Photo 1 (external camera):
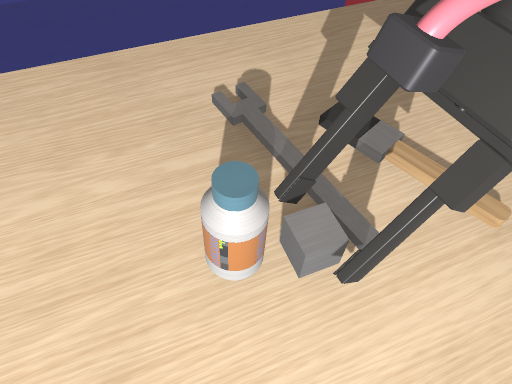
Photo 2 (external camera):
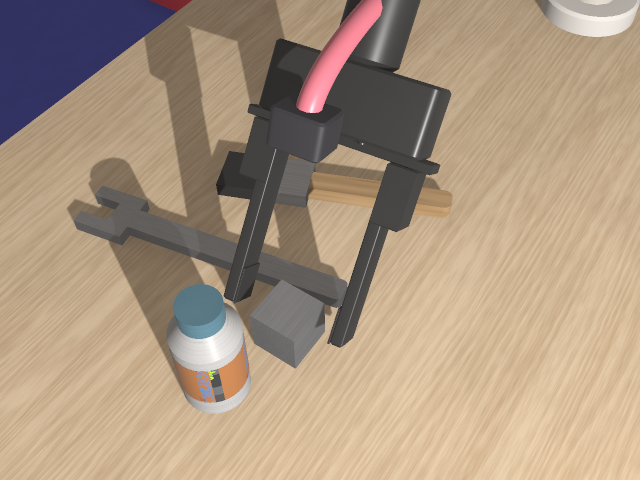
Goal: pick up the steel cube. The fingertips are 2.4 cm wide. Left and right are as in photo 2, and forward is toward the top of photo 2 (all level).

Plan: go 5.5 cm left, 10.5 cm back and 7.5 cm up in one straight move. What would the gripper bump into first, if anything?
The bottle
